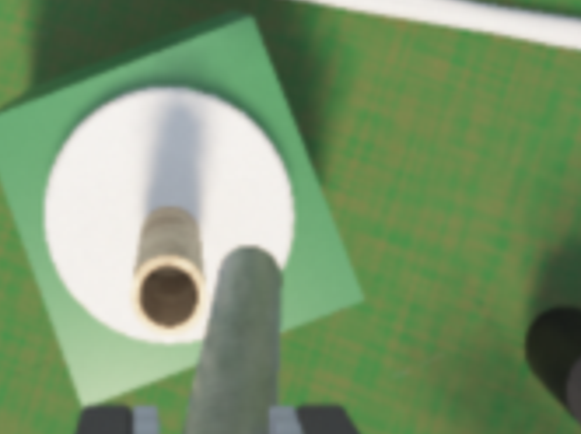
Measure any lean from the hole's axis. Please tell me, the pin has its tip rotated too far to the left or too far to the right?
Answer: Too far to the right.
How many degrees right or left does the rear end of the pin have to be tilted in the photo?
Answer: 7° right.
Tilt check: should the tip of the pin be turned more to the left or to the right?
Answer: left
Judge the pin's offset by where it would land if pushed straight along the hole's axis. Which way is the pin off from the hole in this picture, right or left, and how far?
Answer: Right, 11 mm
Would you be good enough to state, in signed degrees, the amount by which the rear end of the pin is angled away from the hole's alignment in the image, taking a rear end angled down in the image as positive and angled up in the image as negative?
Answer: +5°
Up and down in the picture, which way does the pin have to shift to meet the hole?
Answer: Down
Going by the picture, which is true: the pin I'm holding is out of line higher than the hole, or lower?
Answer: higher
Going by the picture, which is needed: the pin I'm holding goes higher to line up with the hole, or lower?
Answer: lower
